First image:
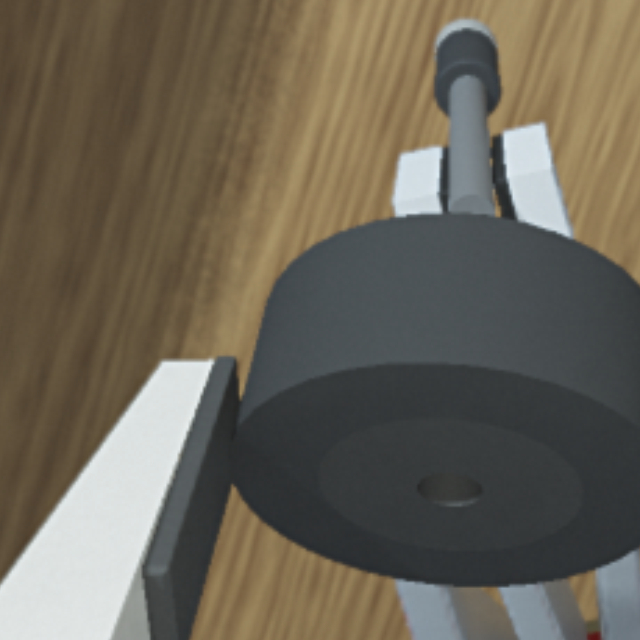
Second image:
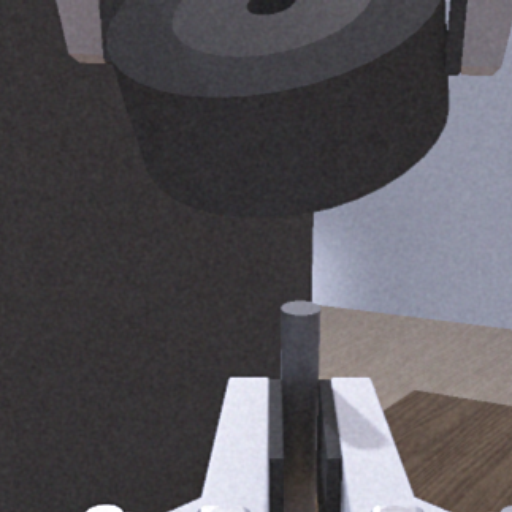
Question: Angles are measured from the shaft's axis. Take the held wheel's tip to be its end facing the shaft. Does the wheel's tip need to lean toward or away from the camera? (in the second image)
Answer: It needs to lean toward the camera.
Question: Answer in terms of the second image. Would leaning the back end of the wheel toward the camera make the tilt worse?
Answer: Yes
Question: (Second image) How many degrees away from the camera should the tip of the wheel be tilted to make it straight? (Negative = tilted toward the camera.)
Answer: -21°
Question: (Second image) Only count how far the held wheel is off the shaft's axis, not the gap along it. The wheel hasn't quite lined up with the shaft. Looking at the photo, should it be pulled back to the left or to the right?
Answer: It should be pulled back to the right.
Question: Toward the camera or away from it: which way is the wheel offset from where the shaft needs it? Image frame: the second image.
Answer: Toward
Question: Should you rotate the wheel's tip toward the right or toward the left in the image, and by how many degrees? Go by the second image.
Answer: Toward the left, 9°
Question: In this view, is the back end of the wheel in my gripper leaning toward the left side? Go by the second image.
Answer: Yes
